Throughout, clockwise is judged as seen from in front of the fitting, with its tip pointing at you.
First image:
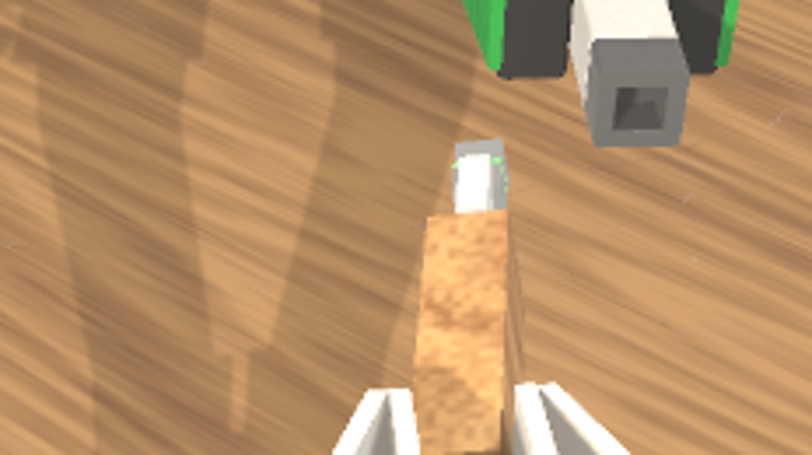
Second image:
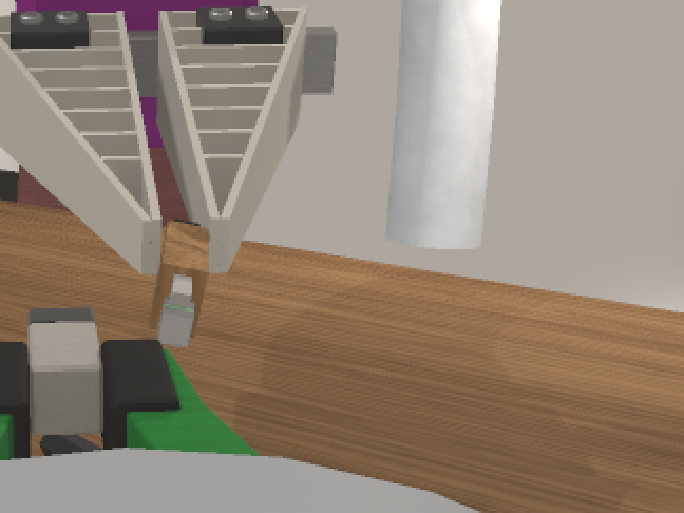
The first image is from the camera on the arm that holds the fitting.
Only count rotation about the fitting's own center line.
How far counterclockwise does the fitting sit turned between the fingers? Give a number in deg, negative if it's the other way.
-12

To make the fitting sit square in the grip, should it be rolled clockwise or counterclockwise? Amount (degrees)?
12 degrees counterclockwise

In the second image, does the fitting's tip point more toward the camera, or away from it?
toward
